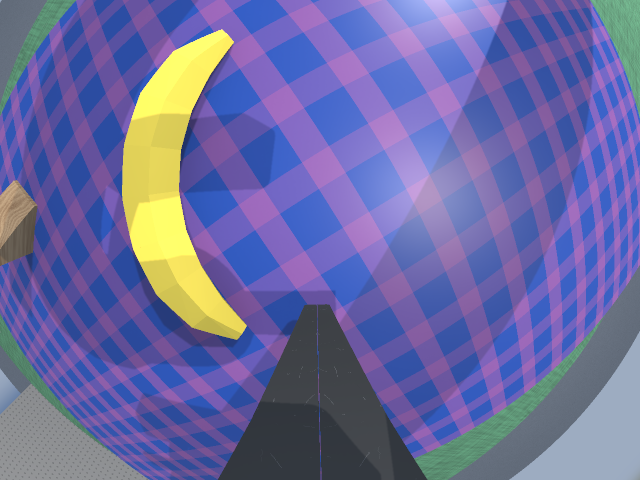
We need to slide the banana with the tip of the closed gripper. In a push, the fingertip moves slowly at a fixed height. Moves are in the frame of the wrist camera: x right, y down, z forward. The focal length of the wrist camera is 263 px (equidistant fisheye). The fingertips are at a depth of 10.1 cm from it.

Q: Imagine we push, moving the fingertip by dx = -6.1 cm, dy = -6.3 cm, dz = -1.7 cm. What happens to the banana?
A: It slides, and turns counterclockwise by about 10° (seen from above).
